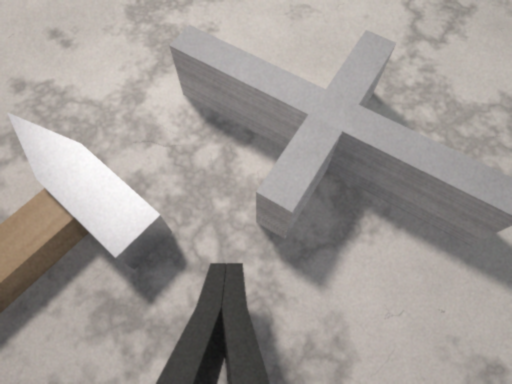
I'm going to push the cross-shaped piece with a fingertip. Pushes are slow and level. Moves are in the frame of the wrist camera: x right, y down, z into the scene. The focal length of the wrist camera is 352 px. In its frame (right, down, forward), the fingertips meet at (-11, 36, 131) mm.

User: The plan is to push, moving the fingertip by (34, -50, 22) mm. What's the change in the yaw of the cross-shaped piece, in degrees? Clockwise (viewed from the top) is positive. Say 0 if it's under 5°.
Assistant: 0
